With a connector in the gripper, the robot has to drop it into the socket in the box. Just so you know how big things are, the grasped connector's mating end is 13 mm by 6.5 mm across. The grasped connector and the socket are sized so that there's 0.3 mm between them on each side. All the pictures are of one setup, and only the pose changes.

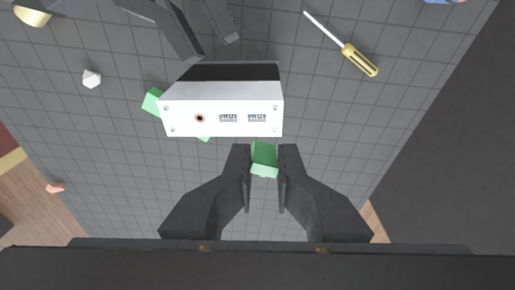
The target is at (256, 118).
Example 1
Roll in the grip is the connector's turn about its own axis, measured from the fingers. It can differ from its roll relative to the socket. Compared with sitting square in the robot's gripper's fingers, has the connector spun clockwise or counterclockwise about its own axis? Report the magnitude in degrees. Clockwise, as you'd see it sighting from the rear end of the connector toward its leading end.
Clockwise, 19°

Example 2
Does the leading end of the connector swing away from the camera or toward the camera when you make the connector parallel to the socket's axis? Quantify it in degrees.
0°

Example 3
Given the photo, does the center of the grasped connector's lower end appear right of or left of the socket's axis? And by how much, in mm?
Right, 5 mm
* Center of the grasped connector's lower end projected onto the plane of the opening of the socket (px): (263, 122)

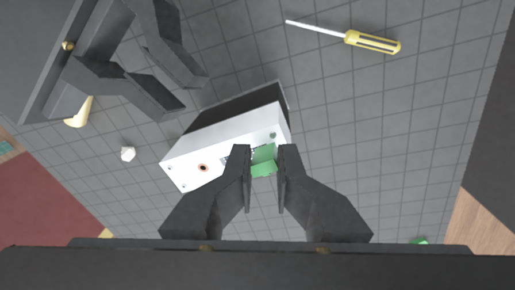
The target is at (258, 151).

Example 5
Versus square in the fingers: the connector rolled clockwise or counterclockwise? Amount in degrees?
Counterclockwise, 24°

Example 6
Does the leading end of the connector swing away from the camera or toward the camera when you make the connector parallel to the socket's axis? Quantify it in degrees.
Toward, 5°

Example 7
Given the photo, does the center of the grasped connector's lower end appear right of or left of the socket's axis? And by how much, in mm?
Right, 5 mm
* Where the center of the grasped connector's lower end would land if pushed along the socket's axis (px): (267, 147)

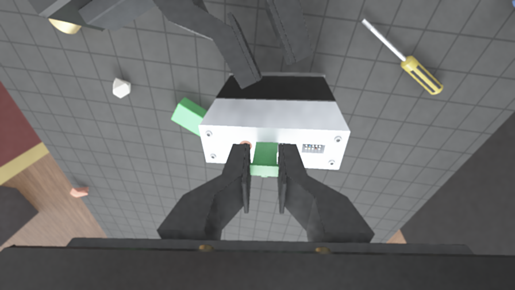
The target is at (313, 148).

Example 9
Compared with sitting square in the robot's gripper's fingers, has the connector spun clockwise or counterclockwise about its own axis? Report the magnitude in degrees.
0°

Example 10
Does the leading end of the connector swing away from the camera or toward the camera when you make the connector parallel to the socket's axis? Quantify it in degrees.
0°

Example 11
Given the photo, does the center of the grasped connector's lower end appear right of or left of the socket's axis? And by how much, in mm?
Left, 27 mm
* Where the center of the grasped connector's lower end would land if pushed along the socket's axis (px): (266, 144)

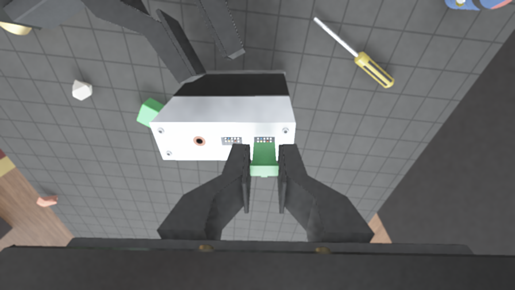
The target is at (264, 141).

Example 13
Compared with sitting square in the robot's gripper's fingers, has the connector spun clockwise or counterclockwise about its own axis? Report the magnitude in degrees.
0°

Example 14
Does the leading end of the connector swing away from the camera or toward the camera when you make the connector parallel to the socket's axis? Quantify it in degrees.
0°

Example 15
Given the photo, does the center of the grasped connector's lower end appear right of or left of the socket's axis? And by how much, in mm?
0 mm
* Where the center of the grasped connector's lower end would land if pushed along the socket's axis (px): (264, 141)

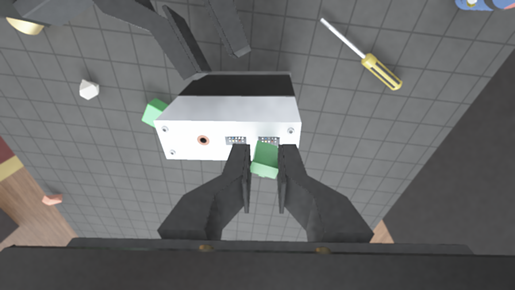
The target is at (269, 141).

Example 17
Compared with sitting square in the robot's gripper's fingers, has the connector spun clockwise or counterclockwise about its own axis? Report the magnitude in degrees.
Clockwise, 17°

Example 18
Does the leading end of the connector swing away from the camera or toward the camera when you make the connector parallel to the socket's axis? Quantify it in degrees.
Toward, 1°

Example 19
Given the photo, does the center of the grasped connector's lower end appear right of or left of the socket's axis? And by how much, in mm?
Left, 2 mm
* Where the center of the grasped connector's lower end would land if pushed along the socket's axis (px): (266, 143)

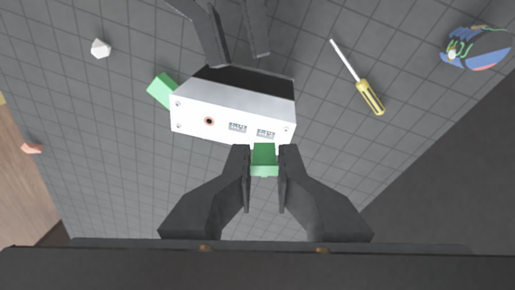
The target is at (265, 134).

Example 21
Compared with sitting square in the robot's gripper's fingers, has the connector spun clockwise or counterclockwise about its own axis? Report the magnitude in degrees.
0°

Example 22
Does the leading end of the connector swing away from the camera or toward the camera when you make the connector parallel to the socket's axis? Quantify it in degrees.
Away, 1°

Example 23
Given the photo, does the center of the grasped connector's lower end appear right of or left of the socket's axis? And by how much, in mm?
0 mm
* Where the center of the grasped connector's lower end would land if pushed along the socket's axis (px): (267, 127)

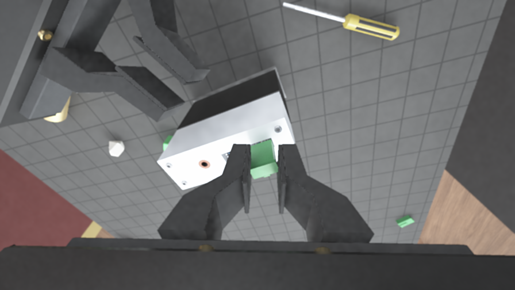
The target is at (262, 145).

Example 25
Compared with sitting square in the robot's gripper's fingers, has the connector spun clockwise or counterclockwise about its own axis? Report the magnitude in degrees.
Counterclockwise, 21°

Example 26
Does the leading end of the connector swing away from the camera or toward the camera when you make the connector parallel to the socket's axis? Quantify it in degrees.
Toward, 1°

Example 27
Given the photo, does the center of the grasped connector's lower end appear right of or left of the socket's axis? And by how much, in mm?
0 mm
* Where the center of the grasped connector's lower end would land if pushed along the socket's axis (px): (262, 145)
